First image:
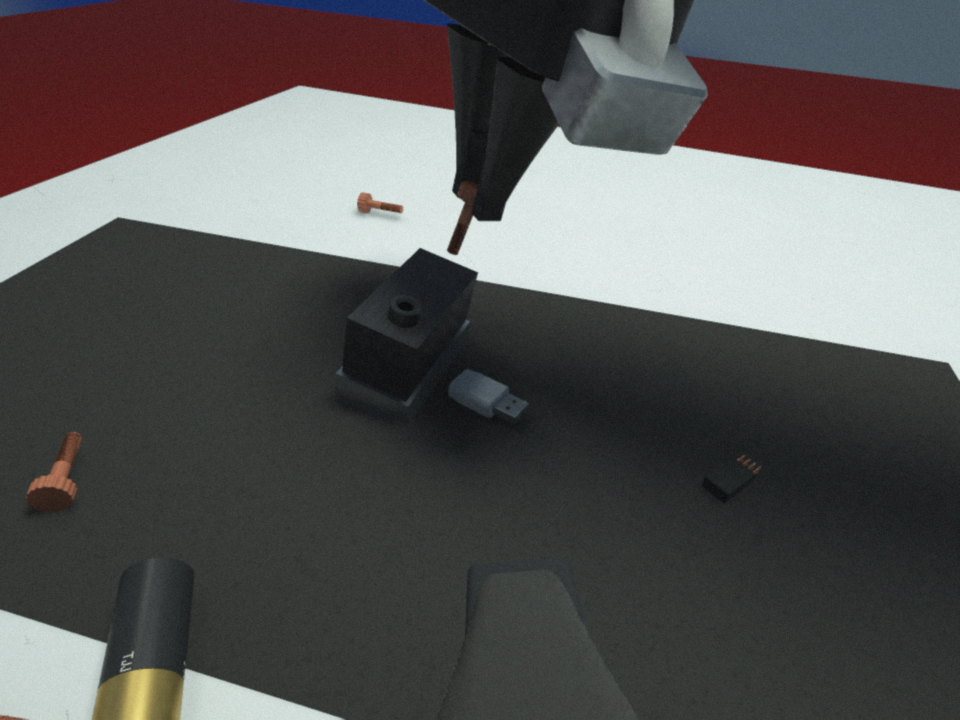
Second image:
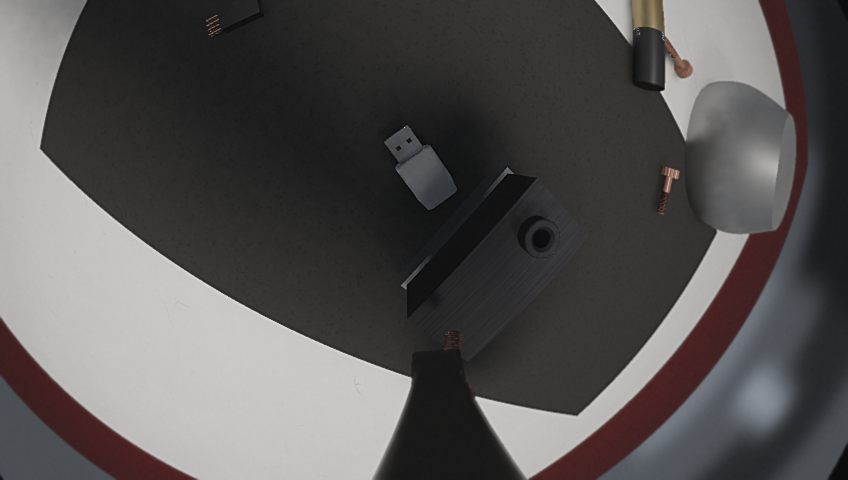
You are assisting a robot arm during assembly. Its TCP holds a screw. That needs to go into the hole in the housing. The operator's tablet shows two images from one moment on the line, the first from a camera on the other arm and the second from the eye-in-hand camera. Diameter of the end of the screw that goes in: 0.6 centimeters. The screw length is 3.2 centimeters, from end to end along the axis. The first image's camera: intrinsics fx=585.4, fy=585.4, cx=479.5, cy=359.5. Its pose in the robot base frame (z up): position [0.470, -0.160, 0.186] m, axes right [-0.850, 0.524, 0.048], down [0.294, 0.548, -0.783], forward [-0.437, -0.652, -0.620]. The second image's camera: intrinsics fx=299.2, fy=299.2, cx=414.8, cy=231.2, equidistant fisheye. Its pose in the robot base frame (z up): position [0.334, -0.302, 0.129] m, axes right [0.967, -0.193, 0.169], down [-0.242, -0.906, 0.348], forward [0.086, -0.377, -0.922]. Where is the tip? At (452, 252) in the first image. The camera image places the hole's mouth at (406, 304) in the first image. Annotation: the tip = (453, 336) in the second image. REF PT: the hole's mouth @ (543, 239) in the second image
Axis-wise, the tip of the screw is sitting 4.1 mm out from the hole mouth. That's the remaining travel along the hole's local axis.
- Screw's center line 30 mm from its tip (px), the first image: (475, 193)
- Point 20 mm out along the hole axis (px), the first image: (413, 264)
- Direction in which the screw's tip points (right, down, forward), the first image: [-0.36, 0.77, 0.52]
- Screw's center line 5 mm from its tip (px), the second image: (453, 345)
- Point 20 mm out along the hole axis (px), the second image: (573, 258)
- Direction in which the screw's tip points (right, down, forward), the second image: [0.16, -0.31, 0.94]
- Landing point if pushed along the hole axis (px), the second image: (452, 330)
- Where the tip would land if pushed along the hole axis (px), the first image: (450, 259)
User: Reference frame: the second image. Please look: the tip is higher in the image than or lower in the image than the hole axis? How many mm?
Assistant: Lower, 32.4 mm
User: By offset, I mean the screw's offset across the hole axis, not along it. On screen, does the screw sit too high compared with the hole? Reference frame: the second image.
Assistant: No
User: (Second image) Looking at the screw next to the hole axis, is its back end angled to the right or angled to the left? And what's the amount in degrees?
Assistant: Left, 11°
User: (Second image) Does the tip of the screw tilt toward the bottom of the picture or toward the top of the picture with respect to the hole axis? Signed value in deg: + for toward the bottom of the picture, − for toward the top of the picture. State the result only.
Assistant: -5
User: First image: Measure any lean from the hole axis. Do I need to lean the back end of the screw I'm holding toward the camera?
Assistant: Yes.
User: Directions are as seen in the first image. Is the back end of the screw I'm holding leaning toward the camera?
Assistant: No.
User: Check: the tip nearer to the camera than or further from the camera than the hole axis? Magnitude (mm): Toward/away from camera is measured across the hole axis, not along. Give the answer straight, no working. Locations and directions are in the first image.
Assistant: Further, 41.1 mm
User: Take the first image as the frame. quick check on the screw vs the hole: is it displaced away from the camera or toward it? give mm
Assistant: away from the camera, 41.1 mm
